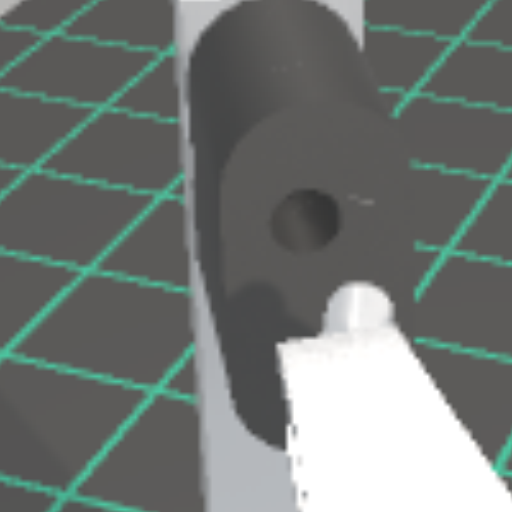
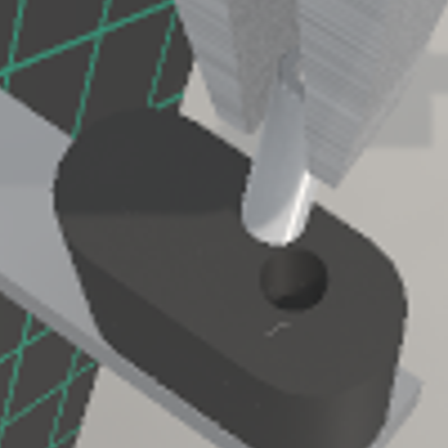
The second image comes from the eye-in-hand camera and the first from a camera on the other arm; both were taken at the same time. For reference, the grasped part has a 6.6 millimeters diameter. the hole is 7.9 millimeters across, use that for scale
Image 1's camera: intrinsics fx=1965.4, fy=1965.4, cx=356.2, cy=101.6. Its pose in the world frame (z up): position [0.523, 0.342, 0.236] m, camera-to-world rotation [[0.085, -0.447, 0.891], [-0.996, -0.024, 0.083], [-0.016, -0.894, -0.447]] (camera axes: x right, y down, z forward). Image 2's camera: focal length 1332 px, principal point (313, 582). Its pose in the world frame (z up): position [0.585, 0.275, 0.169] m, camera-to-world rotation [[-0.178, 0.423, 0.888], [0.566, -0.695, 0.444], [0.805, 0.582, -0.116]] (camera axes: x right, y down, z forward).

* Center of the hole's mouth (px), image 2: (294, 279)
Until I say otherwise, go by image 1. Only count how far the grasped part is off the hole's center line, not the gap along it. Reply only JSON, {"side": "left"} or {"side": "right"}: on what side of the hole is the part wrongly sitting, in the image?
{"side": "right"}
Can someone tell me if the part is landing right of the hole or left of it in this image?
It's landing right of it.
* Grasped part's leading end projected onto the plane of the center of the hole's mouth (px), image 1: (327, 226)
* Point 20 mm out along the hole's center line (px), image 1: (340, 320)
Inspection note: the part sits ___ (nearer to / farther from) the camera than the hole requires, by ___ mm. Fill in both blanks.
Farther from, 1.5 mm
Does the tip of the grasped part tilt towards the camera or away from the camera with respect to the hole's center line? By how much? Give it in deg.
Unclear from this view: probably between 11 deg towards and 25 deg away. A closer look or another angle would help.
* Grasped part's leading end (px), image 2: (273, 216)
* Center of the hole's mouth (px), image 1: (305, 221)
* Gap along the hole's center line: 0.0175 m
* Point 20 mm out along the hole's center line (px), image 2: (294, 191)
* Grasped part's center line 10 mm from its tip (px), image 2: (292, 150)
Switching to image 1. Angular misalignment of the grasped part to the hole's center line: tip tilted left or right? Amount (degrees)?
Unclear from this view: probably between 4 deg left and 34 deg right. I'd look again from closer, or from another side.
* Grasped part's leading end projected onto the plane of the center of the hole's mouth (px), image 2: (275, 291)
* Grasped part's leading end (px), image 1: (359, 311)
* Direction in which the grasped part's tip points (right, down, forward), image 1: [0.06, -0.39, 0.92]
